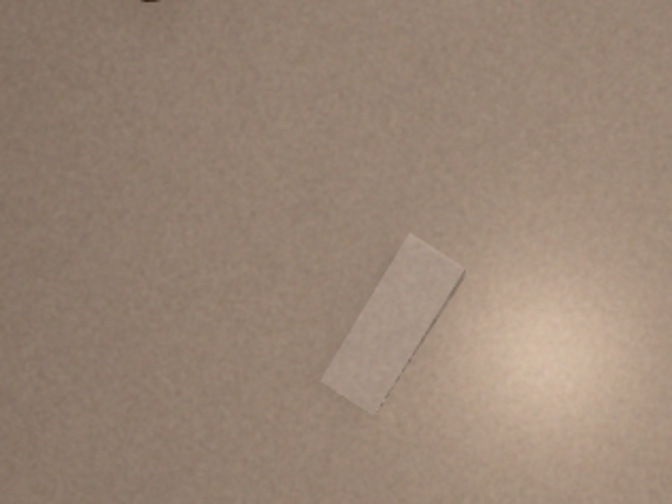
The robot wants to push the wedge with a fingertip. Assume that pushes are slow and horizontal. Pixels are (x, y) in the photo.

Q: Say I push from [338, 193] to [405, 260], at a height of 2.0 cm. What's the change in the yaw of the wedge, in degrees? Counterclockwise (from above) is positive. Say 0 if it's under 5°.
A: -11
